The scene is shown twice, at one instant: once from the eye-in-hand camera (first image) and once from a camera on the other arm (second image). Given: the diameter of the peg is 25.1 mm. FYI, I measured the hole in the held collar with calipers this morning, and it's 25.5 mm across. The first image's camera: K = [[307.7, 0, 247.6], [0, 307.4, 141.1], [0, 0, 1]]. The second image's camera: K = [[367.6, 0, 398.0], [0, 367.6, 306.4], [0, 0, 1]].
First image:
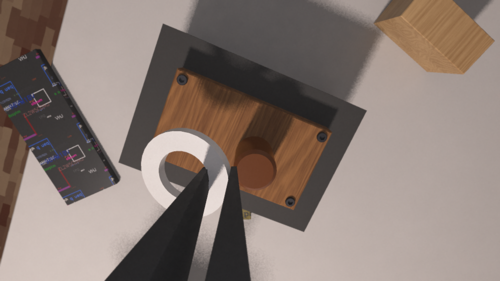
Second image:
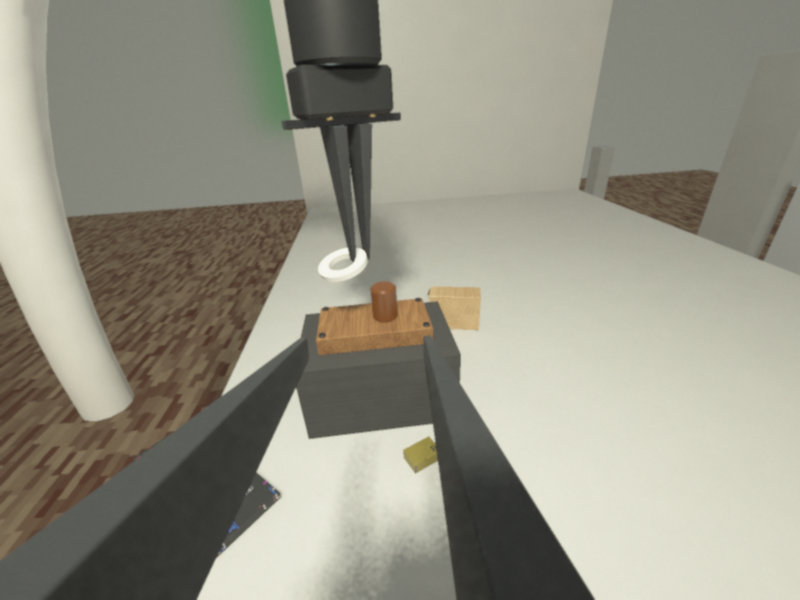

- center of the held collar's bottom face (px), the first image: (188, 171)
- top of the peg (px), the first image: (254, 171)
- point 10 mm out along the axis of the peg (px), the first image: (255, 178)
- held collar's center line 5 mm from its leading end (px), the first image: (183, 176)
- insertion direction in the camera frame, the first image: [0.00, -0.26, 0.97]
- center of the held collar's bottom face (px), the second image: (343, 266)
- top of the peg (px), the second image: (382, 286)
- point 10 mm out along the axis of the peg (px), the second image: (382, 276)
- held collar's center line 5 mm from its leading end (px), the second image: (342, 262)
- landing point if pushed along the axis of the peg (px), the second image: (347, 291)
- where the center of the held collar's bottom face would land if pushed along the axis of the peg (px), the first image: (196, 155)

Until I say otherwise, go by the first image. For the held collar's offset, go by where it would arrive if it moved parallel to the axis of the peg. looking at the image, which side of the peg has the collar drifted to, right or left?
left

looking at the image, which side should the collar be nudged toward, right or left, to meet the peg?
right

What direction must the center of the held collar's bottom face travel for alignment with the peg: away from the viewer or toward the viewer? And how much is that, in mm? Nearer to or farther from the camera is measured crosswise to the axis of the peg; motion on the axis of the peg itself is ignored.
away, 2.0 mm

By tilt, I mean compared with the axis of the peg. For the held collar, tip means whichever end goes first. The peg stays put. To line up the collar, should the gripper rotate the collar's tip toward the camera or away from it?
Rotate the tip 8° away from the camera.

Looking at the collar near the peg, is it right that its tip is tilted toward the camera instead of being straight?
Yes

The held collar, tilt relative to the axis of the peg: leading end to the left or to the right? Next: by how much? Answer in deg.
right, 14°

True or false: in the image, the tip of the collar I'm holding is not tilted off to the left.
True

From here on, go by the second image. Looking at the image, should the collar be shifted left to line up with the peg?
No

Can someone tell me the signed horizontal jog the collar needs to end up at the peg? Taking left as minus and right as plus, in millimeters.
+33.7 mm
